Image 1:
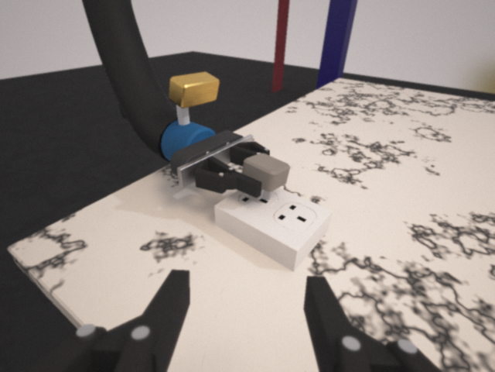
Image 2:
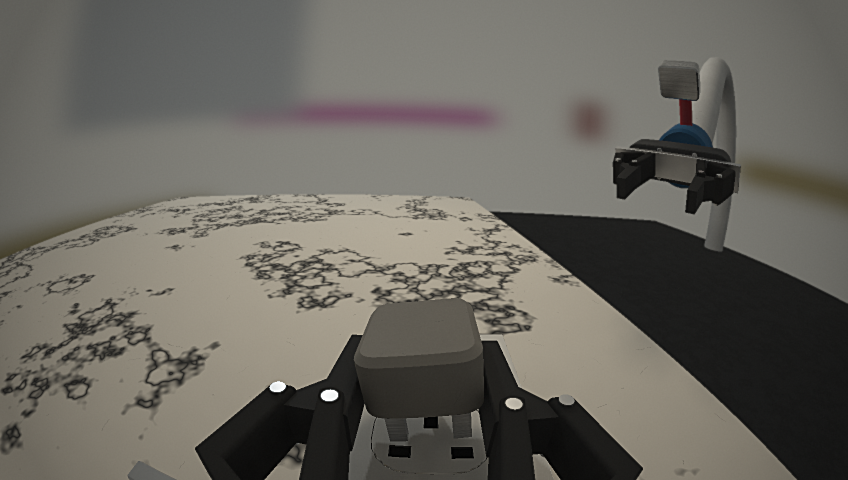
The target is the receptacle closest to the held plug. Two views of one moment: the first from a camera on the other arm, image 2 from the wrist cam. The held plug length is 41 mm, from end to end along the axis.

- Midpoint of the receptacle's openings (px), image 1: (258,198)
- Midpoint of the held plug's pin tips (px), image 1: (260,195)
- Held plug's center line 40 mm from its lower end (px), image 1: (267,163)
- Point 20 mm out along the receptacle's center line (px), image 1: (259,183)
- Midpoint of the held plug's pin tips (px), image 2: (431,419)
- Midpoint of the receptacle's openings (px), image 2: (431,433)
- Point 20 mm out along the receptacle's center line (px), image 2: (433,396)
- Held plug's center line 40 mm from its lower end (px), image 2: (419,327)
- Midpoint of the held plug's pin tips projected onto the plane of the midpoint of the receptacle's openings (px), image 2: (430,427)
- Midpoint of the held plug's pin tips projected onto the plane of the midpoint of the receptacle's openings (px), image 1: (260,199)

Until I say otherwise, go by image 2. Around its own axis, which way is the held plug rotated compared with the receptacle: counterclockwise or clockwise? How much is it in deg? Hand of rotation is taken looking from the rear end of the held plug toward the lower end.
Clockwise, 1°

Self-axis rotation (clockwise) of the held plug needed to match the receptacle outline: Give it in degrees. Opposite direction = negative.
-1

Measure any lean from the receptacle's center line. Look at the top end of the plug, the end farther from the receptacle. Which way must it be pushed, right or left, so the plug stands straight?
Right

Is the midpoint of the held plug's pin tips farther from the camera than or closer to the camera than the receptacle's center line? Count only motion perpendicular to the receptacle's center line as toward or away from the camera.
Farther

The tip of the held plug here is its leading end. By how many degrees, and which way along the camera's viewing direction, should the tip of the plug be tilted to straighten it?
2° away from the camera

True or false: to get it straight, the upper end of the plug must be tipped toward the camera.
True

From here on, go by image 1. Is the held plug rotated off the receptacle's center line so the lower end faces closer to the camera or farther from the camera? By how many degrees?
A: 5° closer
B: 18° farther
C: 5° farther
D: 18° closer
A

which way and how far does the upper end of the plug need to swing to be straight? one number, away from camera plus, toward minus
-5°
